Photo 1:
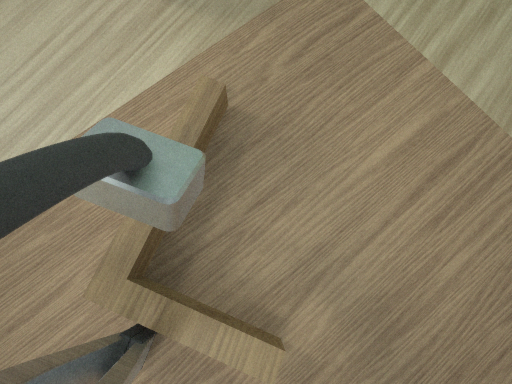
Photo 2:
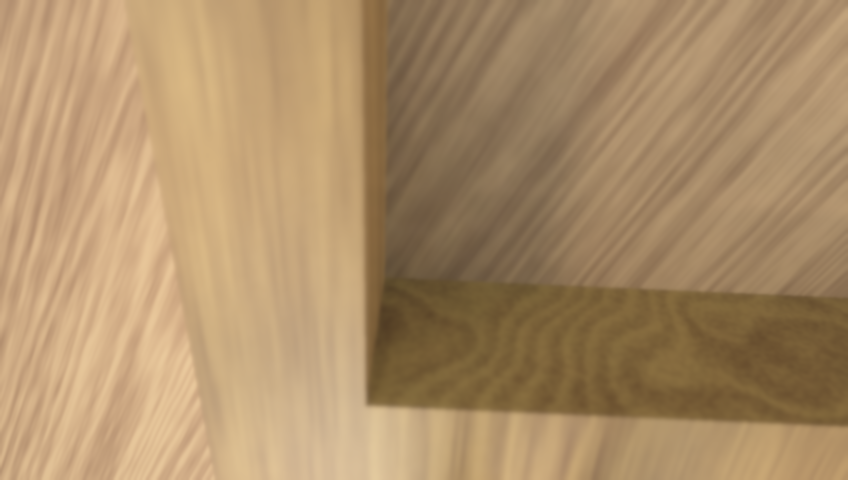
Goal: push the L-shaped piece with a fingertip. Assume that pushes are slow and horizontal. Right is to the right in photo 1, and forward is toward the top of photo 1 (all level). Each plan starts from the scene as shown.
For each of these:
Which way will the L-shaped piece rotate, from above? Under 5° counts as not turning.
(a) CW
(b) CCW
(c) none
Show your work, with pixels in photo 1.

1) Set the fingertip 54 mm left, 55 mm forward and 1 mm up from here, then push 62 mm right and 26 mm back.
Center of mass: (179, 236)
Path: (69, 260) to (154, 299)
Looking along the push, its line passes 45 mm right of the center of mass.
Pushing on the right turns it counterclockwise.
Answer: b

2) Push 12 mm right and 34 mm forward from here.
Center of mass: (179, 236)
Path: (139, 345) to (162, 291)
Looking along the push, its line passes 2 mm right of the center of mass.
That leaves almost no lever to turn it.
Answer: c

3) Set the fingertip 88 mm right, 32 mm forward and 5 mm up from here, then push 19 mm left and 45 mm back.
Center of mass: (179, 236)
Path: (271, 295) to (242, 368)
Looking along the push, its line passes 74 mm left of the center of mass.
Pushing on the left turns it clockwise.
Answer: a

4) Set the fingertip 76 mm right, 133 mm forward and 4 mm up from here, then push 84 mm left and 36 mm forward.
Center of mass: (179, 236)
Path: (254, 156) to (147, 112)
Looking along the push, its line passes 77 mm right of the center of mass.
Pushing on the right turns it counterclockwise.
Answer: b

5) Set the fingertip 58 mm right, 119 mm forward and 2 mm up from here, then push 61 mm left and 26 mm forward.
Center of mass: (179, 236)
Path: (230, 173) to (152, 141)
Looking along the push, its line passes 57 mm right of the center of mass.
Pushing on the right turns it counterclockwise.
Answer: b
